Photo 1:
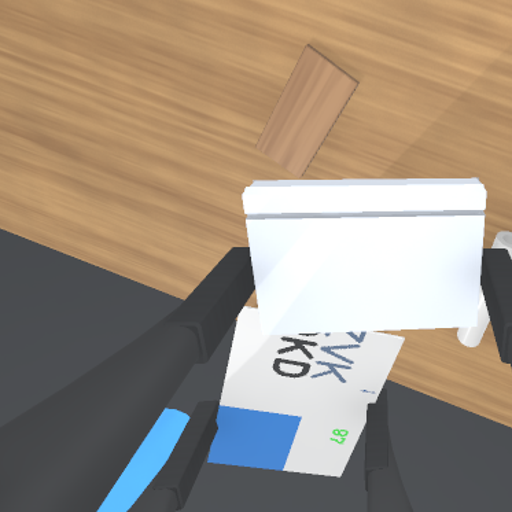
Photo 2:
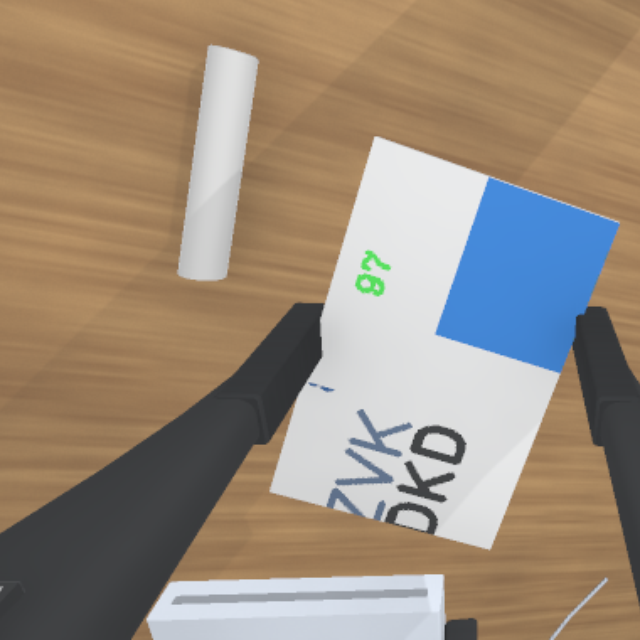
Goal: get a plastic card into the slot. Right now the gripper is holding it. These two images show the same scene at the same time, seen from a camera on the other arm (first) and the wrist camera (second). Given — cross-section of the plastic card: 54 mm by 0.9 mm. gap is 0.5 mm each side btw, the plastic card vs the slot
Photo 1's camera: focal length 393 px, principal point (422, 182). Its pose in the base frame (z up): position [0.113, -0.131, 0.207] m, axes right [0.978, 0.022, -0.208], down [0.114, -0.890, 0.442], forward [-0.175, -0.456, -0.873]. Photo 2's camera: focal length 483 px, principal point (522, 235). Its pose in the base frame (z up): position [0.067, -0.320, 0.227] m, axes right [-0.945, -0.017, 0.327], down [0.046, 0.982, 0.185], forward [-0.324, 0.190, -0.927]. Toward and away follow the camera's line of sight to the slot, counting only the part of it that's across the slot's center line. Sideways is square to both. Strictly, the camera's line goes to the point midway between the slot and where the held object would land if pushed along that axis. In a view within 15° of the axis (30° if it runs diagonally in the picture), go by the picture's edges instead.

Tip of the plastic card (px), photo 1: (326, 322)
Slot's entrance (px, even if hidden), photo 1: (372, 321)
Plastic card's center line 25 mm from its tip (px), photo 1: (309, 372)
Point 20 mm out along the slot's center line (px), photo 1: (374, 374)
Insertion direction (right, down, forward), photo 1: [0.01, -0.95, -0.33]
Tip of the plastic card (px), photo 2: (382, 520)
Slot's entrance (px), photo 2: (302, 596)
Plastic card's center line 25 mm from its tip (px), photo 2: (414, 431)
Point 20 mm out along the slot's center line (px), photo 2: (290, 528)
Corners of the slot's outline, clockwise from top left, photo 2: (178, 595), (425, 588), (424, 596), (173, 604)
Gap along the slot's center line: 9 mm
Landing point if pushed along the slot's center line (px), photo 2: (385, 547)
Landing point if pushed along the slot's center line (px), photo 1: (324, 300)
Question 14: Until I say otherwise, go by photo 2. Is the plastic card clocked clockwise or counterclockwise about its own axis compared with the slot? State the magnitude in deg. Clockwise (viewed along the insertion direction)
1 degree clockwise
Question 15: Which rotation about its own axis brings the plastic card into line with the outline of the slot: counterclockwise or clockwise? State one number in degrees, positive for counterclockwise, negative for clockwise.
+1
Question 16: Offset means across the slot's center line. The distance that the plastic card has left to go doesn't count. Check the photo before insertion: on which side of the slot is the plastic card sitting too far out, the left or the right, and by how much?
The right, 19 mm
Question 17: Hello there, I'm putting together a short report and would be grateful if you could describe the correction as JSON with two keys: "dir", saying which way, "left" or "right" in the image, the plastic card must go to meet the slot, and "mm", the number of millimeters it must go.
{"dir": "left", "mm": 19}
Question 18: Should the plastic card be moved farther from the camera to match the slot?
No
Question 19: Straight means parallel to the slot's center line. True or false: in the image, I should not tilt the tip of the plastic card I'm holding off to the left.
True
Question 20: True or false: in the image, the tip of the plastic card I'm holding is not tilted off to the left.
False
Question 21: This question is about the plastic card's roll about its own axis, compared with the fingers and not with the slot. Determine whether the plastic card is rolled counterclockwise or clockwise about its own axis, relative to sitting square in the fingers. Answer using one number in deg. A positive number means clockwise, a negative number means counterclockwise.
-1
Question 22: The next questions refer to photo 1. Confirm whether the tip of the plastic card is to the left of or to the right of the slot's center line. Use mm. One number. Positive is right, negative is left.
-14
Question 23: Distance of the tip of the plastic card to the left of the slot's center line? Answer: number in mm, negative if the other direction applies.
+14
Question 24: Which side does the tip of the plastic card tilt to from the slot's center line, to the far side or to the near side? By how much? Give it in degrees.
10 degrees to the near side
